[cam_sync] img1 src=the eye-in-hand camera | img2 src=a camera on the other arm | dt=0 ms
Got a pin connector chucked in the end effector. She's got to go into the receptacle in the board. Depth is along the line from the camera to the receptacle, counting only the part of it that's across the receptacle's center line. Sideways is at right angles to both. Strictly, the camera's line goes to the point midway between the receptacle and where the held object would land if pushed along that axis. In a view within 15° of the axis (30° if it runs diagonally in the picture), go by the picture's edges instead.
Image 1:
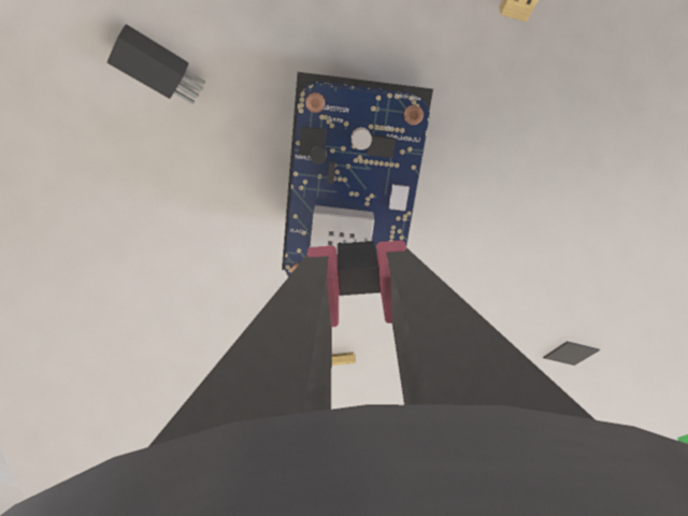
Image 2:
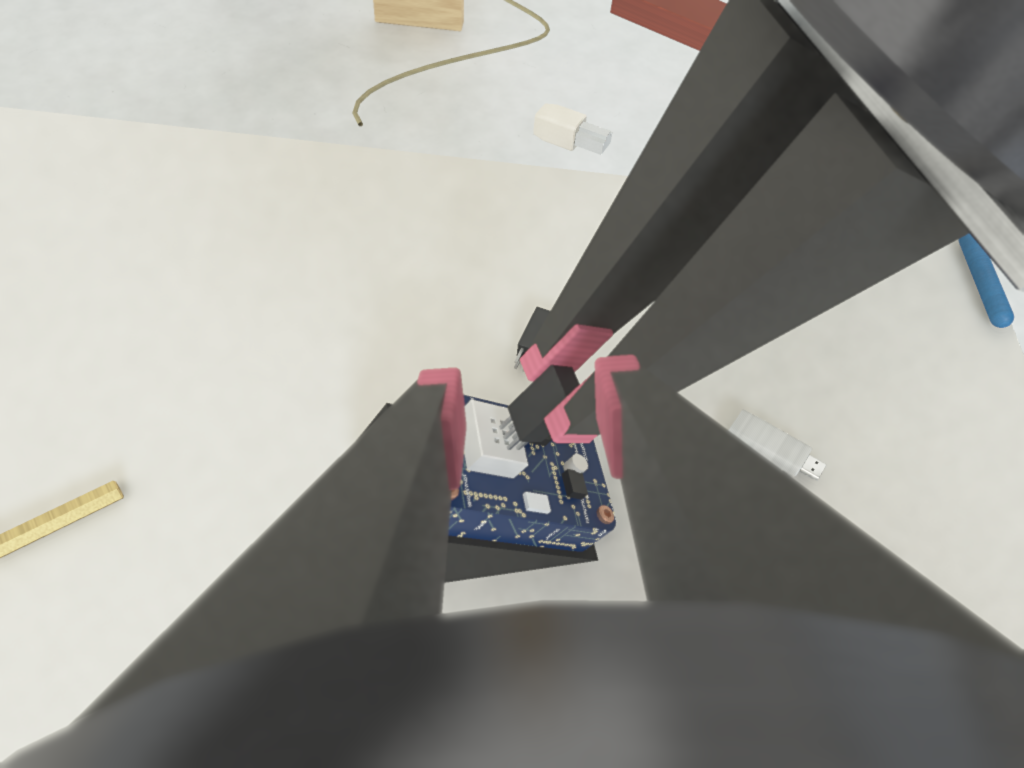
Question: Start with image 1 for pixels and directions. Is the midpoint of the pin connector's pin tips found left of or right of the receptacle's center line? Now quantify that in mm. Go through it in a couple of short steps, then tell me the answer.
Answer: Tip at [355, 245], receptacle at [341, 239]
Gap along the axis ≈ 3.6 mm
Pushed straight in, it lands at [355, 241]
Its miss has a component of 13.9 px right
Scale that way ≈ 2.99 px/mm
Offset = 13.9 / 2.99 = 4.6 mm
=> 4.6 mm right
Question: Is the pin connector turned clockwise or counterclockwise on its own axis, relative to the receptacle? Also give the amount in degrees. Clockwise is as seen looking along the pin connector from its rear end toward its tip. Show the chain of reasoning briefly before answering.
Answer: Across its tip, its midline runs from [343, 246] to [367, 244]
Matched to the receptacle, that would run from [343, 244] to [367, 246]
So it's rolled about 11° counterclockwise
=> 11° counterclockwise
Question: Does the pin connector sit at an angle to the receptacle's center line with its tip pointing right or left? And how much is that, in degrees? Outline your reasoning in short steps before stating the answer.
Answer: Tip at [355, 245]
20 mm back along its center line: [357, 269]
If it were straight, that would be at [357, 270]
The difference has a component of 0.9 px right
At about 3.43 px/mm, that's 0.9 / 3.43 = 0.3 mm
Its rear end leans asin(0.3 / 20) = 1° that way, so its tip points left
=> 1° left
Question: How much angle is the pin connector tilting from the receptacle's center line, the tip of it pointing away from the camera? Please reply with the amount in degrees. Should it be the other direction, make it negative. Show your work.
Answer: If it were straight, the pin connector would be seen about 21° from end-on
It's seen about 20° from end-on
Its rear end leans 21 - 20 = 1° towards the camera, so its tip points away from the camera
=> 1
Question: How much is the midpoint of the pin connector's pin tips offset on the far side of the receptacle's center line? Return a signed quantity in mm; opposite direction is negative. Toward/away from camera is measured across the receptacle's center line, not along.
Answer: 0.8
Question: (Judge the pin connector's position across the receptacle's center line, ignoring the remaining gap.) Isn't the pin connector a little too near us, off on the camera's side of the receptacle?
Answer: No
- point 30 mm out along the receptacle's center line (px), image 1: [340, 276]
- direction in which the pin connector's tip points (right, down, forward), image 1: [-0.01, -0.37, 0.93]
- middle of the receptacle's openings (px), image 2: [500, 431]
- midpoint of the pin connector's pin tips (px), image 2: [509, 438]
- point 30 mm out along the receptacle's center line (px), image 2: [559, 373]
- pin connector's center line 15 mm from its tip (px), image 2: [539, 410]
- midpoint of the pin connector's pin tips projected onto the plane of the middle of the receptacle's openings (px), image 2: [502, 444]
